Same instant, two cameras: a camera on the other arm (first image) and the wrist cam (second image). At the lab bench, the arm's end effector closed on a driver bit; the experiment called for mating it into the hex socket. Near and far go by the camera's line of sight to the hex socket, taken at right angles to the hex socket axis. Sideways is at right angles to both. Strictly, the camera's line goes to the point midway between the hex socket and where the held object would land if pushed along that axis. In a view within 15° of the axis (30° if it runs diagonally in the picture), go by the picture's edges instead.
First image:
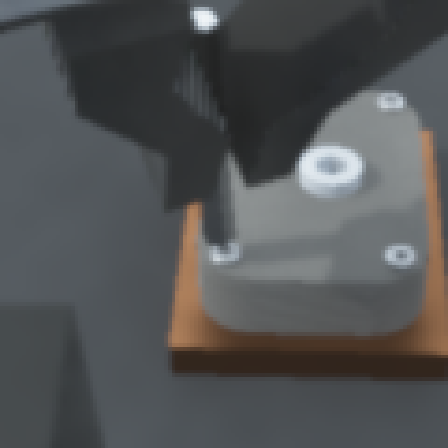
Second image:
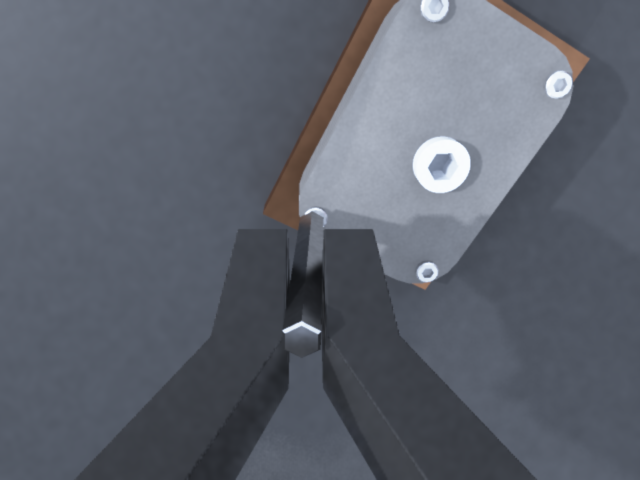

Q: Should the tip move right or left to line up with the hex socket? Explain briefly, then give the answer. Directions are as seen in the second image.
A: Tip at (311, 223), hex socket at (443, 166)
Gap along the axis ≈ 1.2 mm
Pushed straight in, it lands at (311, 220)
Its miss has a component of 141.8 px left
Scale that way ≈ 4.71 px/mm
Offset = 141.8 / 4.71 = 30.1 mm
Answer: right
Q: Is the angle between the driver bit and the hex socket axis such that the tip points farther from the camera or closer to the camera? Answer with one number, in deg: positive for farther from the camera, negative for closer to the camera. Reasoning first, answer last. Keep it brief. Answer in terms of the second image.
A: If it were straight, the driver bit would be seen about 23° from end-on
It's seen about 21° from end-on
Its tail end leans 23 - 21 = 2° closer to the camera, so its tip points farther from the camera
Answer: +2
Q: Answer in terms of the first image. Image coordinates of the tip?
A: (219, 239)
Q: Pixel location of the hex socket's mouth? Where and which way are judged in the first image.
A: (331, 165)
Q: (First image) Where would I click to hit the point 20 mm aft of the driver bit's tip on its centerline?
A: (210, 143)
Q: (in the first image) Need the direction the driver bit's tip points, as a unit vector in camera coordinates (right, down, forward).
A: [0.02, 0.72, 0.70]
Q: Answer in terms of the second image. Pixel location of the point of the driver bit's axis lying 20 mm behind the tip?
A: (308, 264)
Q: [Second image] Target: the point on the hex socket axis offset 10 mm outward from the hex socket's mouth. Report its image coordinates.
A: (457, 181)
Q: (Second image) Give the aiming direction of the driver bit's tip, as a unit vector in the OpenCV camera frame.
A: [0.02, -0.40, 0.92]
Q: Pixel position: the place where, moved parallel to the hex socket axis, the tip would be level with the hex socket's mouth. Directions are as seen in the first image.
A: (220, 244)
